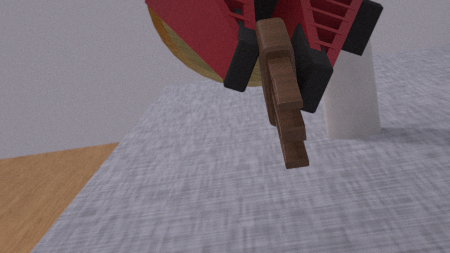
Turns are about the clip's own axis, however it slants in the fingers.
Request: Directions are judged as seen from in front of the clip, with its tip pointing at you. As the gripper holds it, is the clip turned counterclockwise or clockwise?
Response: counterclockwise

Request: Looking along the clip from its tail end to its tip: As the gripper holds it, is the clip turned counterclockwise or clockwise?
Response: clockwise

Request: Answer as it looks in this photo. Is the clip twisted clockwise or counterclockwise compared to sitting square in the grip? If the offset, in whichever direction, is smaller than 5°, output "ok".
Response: counterclockwise
